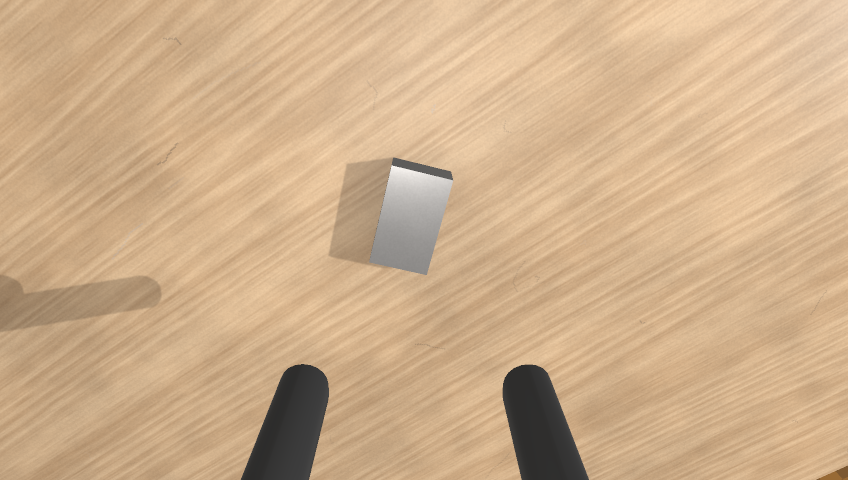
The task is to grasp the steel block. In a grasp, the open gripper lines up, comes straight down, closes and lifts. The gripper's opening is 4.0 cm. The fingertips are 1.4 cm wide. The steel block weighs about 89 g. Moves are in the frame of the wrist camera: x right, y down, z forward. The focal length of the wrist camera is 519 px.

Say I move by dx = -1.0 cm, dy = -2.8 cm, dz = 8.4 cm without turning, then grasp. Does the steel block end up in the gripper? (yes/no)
yes
